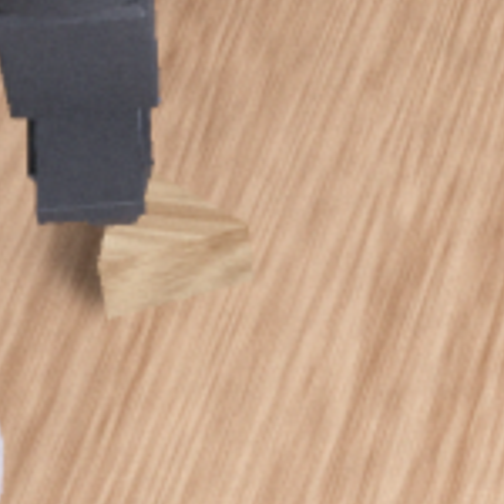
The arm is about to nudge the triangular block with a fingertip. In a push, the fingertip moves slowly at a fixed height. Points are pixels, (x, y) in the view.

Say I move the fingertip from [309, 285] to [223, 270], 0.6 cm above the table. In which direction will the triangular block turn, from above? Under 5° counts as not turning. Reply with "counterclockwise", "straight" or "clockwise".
straight
